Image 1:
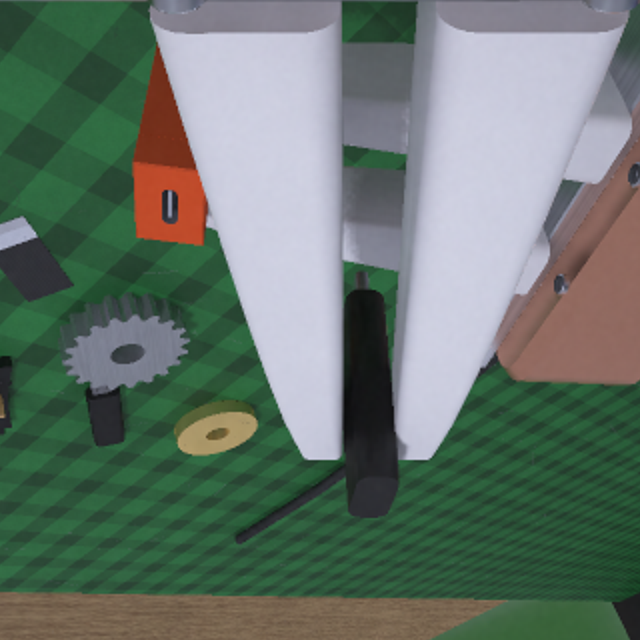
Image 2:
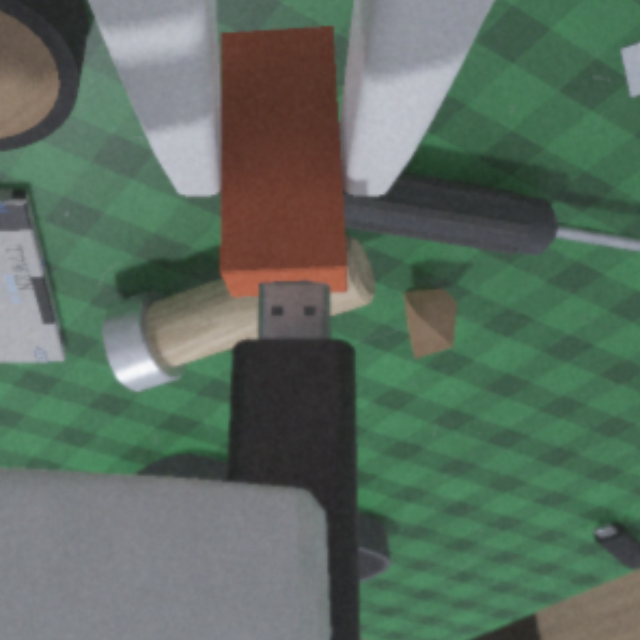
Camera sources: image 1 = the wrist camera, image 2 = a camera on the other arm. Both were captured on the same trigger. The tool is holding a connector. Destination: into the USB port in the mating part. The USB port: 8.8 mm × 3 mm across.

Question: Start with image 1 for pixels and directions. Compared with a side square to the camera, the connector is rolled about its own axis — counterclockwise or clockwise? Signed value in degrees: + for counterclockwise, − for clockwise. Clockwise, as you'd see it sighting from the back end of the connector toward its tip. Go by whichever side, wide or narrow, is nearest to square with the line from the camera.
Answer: -13
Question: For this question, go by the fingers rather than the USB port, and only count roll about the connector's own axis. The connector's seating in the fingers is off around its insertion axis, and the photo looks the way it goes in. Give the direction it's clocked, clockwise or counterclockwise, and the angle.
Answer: clockwise, 9°
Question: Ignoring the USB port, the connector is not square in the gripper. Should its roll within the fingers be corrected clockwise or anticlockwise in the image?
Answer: Anticlockwise
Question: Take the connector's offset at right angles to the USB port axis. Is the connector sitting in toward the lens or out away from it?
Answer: out
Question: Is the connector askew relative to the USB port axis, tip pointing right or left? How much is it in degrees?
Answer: 2° left
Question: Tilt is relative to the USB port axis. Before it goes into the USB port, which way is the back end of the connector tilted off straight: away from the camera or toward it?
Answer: The back end is tilted 2° toward the camera.
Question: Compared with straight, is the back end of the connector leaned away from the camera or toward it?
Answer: Toward the camera
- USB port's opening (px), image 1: (169, 207)
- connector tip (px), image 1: (358, 285)
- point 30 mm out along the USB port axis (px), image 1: (149, 330)
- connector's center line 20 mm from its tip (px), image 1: (364, 367)
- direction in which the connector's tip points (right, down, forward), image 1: [-0.04, -0.82, 0.58]
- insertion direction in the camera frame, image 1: [0.00, -0.84, 0.55]
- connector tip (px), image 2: (294, 285)
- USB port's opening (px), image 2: (286, 283)
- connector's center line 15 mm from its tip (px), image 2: (292, 420)
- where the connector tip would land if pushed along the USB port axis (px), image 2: (291, 194)
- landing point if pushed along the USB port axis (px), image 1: (358, 242)
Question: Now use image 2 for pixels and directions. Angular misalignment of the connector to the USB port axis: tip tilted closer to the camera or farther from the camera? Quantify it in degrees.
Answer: 2° farther
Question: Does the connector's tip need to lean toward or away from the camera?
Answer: It needs to lean toward the camera.
